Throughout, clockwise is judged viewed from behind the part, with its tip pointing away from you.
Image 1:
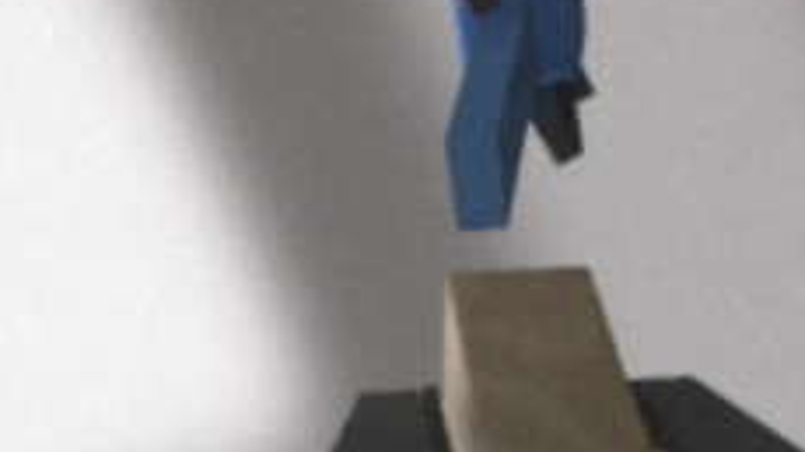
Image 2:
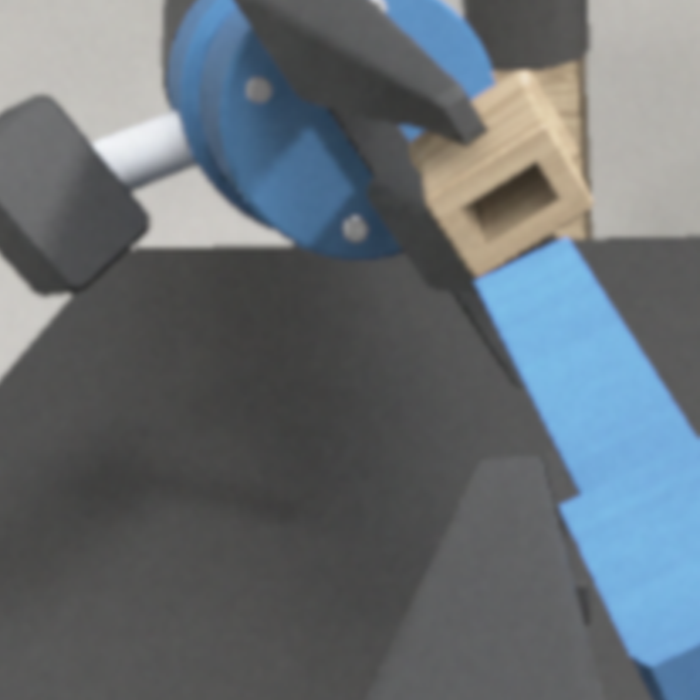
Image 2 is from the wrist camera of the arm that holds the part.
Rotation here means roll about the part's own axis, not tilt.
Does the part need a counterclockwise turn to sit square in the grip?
no
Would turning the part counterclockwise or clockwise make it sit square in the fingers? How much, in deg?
clockwise, 19°
